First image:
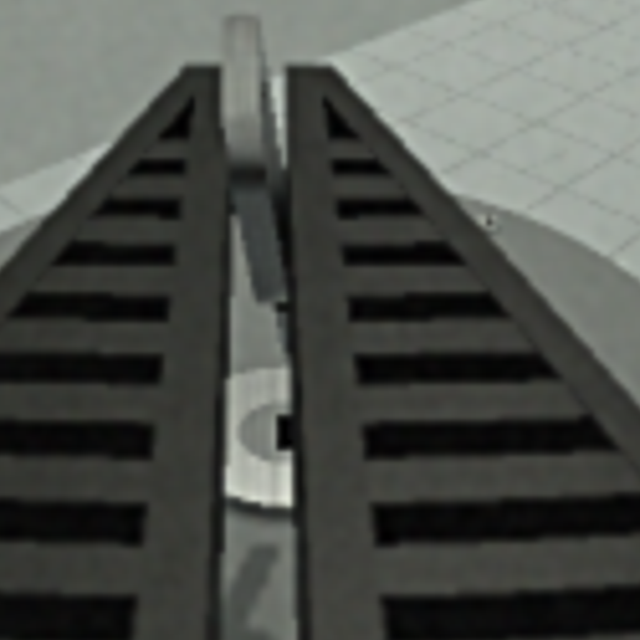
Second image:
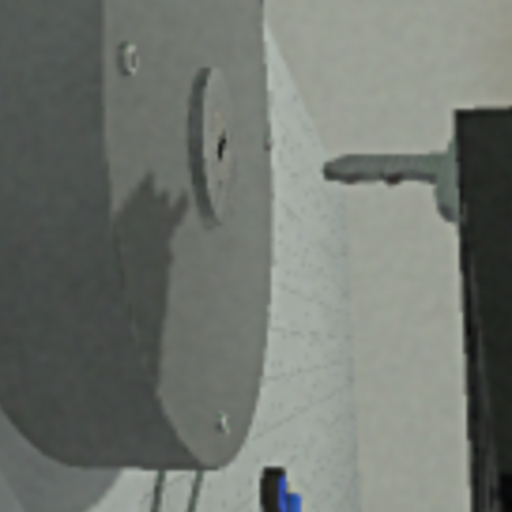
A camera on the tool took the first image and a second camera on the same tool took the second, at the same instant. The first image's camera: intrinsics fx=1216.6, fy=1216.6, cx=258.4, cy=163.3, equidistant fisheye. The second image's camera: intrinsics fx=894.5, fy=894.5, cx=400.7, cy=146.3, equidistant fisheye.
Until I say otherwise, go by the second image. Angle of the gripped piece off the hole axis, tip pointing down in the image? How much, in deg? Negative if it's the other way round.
-2.2
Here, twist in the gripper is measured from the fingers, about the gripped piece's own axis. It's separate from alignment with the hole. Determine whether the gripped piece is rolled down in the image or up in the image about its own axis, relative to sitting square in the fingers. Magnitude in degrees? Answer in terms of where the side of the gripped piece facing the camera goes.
Hard to tell from this view: somewhere between 14.0° up and 18.0° down. A closer look or another angle would help.
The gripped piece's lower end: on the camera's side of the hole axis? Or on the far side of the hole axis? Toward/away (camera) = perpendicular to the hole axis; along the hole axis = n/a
camera's side
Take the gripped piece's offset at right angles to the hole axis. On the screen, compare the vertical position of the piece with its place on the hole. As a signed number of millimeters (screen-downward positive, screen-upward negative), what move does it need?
-4.9 mm
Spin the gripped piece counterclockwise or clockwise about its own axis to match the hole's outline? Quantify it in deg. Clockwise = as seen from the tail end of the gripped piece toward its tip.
Hard to tell from this view: probably between 28.0° clockwise and 5.0° counterclockwise. A closer look or another angle would help.
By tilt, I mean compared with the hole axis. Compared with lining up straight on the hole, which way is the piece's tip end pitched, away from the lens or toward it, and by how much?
Away from the lens, 17.1°
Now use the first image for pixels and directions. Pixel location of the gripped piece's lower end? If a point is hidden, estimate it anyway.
(294, 356)
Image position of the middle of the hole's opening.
(286, 431)
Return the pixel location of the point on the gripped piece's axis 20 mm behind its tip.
(271, 234)
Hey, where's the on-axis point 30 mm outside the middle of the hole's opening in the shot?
(289, 225)
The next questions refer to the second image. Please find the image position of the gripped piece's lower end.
(324, 171)
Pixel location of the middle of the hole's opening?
(221, 146)
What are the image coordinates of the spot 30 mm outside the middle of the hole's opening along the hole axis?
(400, 136)
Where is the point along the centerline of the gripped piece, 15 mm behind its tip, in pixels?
(416, 170)
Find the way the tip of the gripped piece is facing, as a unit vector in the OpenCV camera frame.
[-0.95, 0.01, 0.30]
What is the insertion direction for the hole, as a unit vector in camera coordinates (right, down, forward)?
[-1.00, 0.05, 0.01]
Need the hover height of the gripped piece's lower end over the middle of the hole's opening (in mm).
17.8
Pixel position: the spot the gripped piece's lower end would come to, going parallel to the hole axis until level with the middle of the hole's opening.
(214, 176)
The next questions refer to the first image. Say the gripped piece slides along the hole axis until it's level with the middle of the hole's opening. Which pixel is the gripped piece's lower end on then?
(291, 474)
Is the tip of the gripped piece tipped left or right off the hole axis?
right
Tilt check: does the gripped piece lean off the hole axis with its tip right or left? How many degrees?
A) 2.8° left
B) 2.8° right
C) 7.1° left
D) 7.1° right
D
